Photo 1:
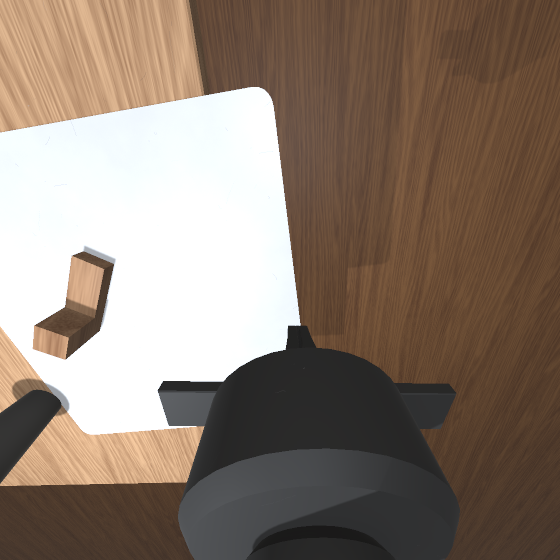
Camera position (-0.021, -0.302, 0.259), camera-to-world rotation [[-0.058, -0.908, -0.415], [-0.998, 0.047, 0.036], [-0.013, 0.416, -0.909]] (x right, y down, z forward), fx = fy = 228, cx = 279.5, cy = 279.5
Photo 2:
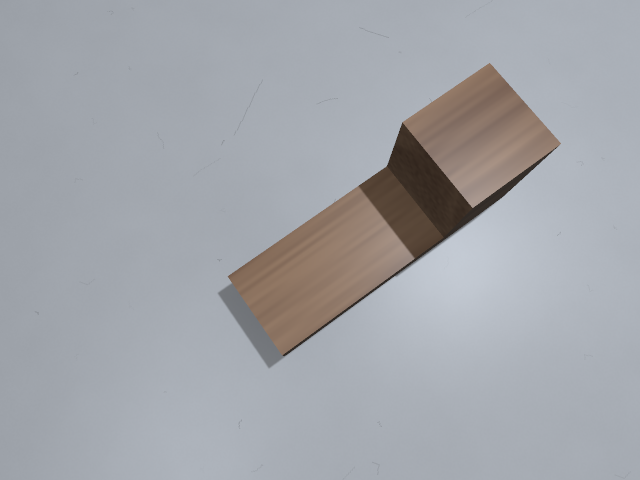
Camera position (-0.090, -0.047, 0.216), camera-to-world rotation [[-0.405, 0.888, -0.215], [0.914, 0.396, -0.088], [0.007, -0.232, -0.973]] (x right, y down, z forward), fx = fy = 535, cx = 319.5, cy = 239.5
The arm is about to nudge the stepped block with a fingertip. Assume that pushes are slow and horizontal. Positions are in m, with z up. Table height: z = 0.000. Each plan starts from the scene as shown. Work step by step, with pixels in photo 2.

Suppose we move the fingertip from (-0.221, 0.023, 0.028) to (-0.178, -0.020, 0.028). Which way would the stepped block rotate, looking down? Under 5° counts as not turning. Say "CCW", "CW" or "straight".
Center of mass: (410, 202)
Path: (621, 122) to (476, 175)
Looking along the push, its line passes 0.001 m left of the center of mass.
That leaves almost no lever to turn it.
Answer: straight

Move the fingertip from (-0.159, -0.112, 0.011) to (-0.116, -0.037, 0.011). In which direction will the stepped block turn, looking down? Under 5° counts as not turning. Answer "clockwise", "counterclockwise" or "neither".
Center of mass: (410, 202)
Path: (239, 142) to (366, 314)
Looking along the push, its line passes 0.038 m right of the center of mass.
Pushing on the right turns it counterclockwise.
Answer: counterclockwise
